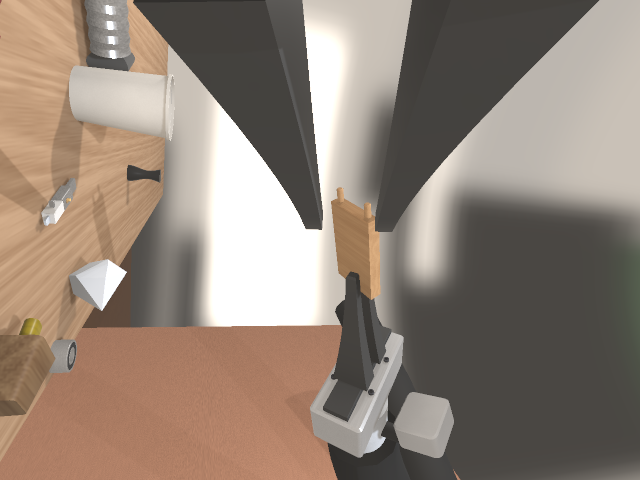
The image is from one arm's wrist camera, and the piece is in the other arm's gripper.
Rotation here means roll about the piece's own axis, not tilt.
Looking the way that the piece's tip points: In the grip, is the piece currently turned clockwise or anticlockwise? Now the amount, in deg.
26.4° anticlockwise

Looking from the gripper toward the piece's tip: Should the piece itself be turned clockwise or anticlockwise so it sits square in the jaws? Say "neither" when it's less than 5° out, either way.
Clockwise

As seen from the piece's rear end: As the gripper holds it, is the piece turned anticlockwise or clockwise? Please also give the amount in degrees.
26.4° anticlockwise

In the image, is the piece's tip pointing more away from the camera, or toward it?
Toward
